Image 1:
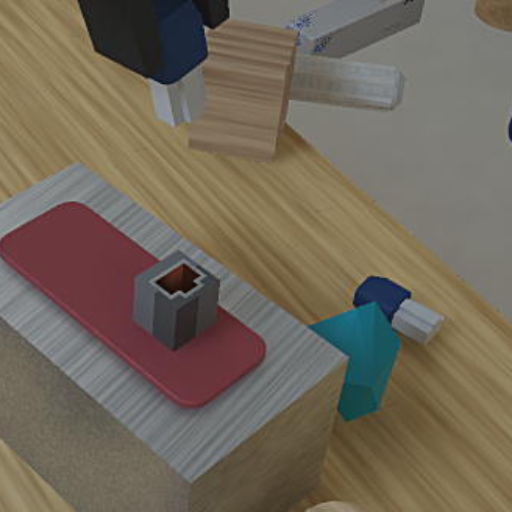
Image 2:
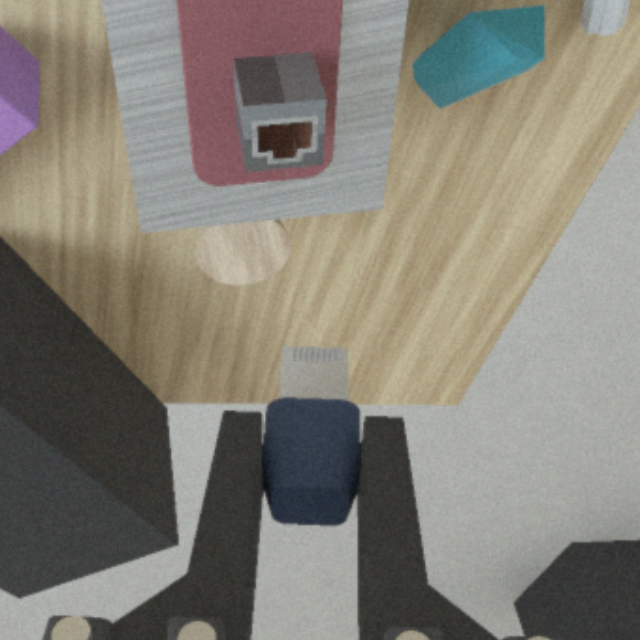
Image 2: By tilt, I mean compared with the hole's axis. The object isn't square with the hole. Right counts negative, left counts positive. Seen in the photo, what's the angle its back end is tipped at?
10°
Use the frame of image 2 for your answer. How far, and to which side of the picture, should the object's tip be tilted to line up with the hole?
10° to the left
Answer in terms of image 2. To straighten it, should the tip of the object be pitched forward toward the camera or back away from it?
The tip should be pitched forward toward the camera.
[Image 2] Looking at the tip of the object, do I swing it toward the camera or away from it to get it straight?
Toward
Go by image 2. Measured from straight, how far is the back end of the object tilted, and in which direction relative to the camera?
8°, toward the camera
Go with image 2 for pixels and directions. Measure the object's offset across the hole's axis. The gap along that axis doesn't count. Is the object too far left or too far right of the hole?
left
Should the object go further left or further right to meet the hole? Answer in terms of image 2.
right
